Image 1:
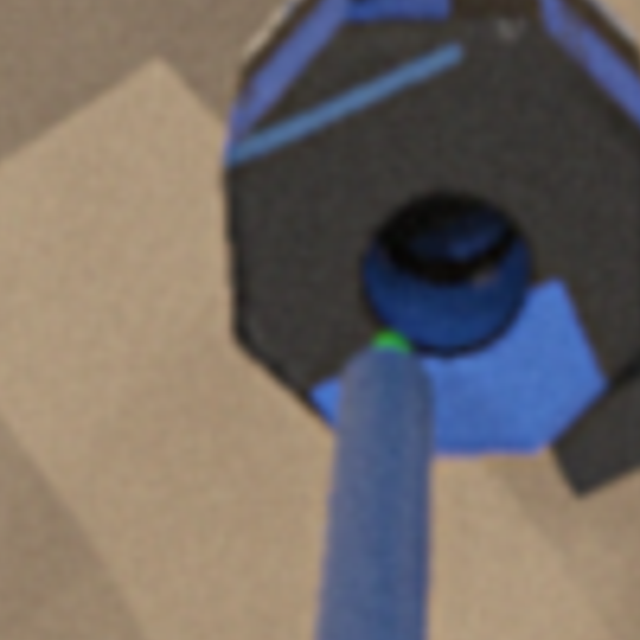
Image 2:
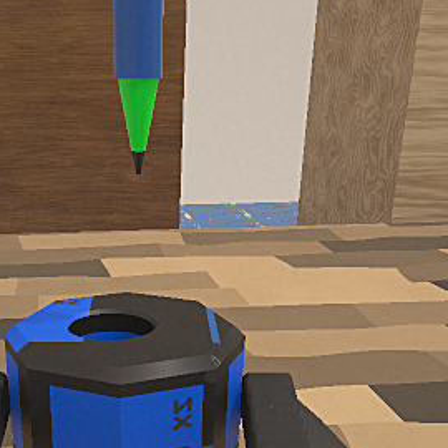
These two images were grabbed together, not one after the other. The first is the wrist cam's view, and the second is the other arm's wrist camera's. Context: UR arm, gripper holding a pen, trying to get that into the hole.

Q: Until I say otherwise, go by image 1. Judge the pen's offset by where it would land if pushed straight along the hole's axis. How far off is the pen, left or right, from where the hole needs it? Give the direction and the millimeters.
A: 5 mm left

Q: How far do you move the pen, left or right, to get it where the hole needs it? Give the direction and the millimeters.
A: 5 mm right

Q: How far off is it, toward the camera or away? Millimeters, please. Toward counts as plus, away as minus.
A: +3 mm

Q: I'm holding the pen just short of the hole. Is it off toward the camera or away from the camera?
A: It's off toward the camera.
